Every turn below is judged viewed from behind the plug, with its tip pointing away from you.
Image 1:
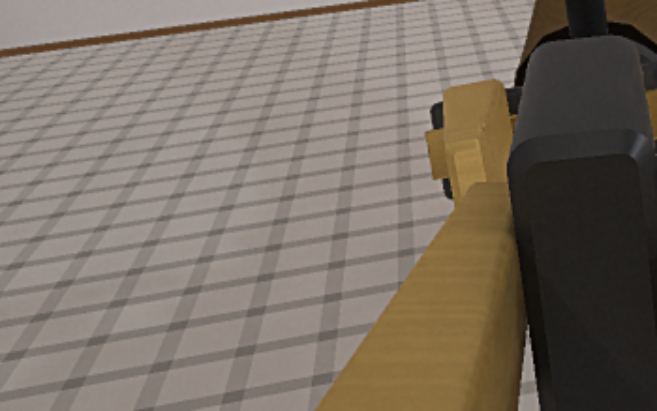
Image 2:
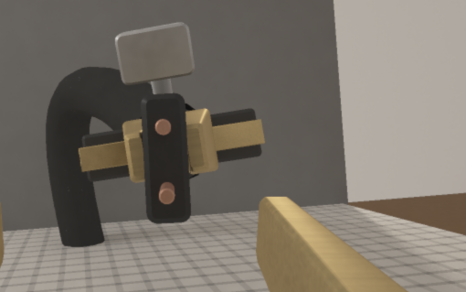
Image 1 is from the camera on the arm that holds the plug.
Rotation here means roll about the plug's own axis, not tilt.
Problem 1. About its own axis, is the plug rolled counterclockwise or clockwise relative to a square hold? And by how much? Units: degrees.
6 degrees counterclockwise
